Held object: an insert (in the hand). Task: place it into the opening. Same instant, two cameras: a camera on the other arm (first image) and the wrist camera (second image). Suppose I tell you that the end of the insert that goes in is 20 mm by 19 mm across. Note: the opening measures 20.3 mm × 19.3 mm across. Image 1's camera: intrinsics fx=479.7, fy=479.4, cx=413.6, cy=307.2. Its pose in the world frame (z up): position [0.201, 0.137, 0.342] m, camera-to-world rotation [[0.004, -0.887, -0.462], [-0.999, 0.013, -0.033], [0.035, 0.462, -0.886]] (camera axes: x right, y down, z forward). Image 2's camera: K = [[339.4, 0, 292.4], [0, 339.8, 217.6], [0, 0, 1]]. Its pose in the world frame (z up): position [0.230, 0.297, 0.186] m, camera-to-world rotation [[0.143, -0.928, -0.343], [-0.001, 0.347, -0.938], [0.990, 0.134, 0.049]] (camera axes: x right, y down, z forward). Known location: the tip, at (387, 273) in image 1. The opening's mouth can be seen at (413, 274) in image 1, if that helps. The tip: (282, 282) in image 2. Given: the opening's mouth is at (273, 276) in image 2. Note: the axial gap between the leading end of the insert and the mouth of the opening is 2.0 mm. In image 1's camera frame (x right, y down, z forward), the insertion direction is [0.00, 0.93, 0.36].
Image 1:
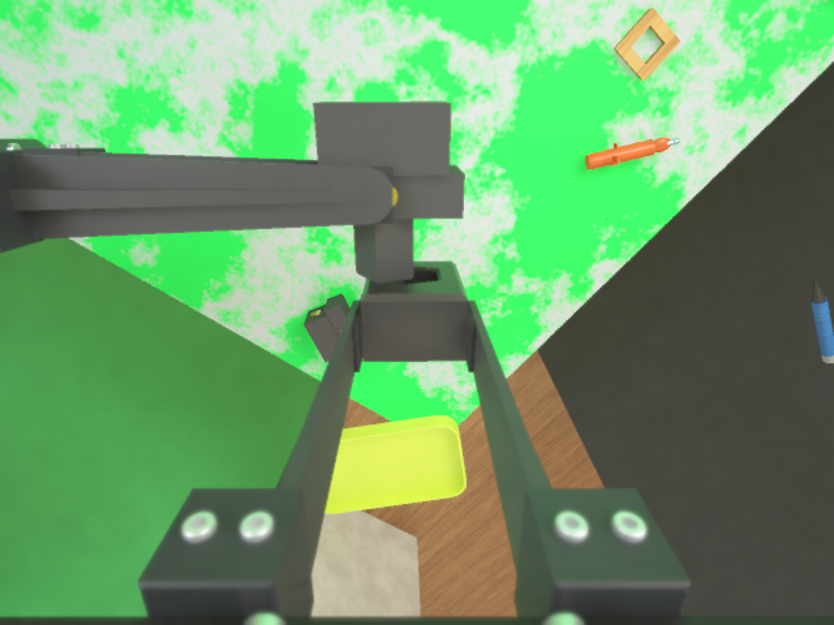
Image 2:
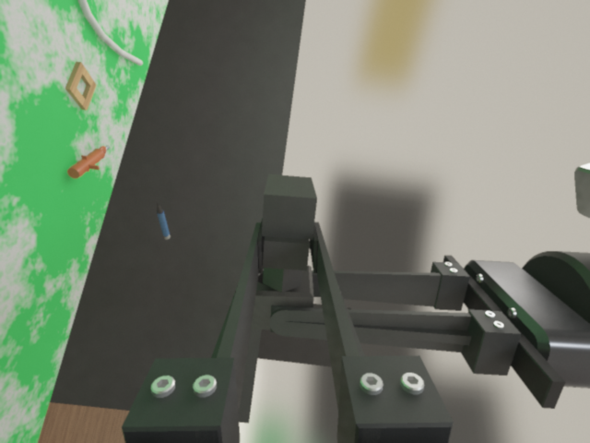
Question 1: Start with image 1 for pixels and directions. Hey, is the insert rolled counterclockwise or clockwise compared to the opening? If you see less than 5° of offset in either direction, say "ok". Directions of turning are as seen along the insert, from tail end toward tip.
ok

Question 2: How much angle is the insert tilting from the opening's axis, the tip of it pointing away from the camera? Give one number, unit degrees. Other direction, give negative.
3

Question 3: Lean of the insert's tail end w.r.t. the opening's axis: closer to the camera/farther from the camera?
closer

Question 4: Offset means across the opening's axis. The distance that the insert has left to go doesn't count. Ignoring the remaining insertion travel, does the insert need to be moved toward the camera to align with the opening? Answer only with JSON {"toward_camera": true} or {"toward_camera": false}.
{"toward_camera": false}

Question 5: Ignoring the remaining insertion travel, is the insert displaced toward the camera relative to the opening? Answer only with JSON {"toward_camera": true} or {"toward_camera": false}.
{"toward_camera": true}

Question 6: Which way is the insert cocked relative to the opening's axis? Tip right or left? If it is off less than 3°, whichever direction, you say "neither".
neither
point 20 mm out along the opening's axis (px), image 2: (274, 243)
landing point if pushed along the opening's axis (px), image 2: (281, 285)
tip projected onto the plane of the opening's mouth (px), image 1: (387, 279)
